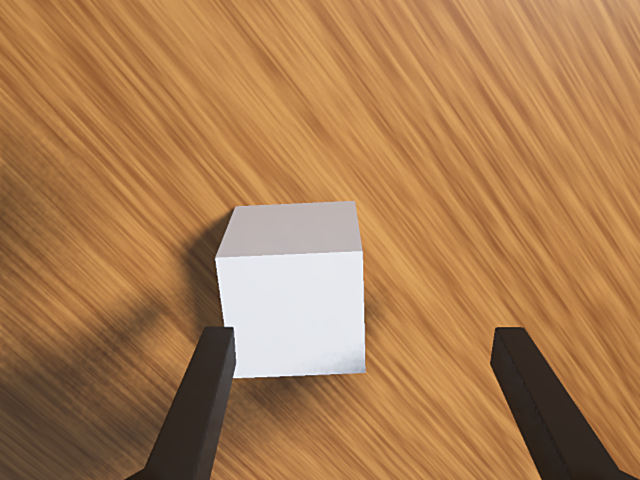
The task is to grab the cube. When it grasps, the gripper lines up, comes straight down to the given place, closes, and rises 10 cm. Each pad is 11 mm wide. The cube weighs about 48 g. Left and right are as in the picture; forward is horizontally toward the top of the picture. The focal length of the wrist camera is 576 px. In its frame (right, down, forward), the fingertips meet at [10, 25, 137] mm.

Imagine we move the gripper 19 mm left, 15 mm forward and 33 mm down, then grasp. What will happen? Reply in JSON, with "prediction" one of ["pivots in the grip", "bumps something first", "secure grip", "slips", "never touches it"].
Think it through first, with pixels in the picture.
Open fingertips: [181, 234] and [399, 235]
Their height above the table: 22 mm
Way in: clear.
The fingers overlap it by 16 mm from their tips.
Width at the pads: 37 mm
Once gripped, the pads press on it head-on.
Weight: about 48 g
Center of mass: [296, 284], 17 mm horizontally from the middle of where it's gripped
The pads can hold that.
Answer: {"prediction": "secure grip"}

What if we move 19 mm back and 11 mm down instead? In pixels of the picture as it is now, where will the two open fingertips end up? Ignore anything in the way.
[245, 382] and [472, 382]

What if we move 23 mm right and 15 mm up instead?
[334, 386] and [620, 387]

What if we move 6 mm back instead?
[236, 366] and [489, 366]

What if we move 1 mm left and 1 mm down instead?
[231, 341] and [486, 342]

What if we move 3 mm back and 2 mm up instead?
[236, 363] and [494, 364]

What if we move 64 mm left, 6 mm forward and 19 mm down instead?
[1, 285] and [232, 286]

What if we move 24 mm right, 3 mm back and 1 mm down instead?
[334, 354] and [587, 355]
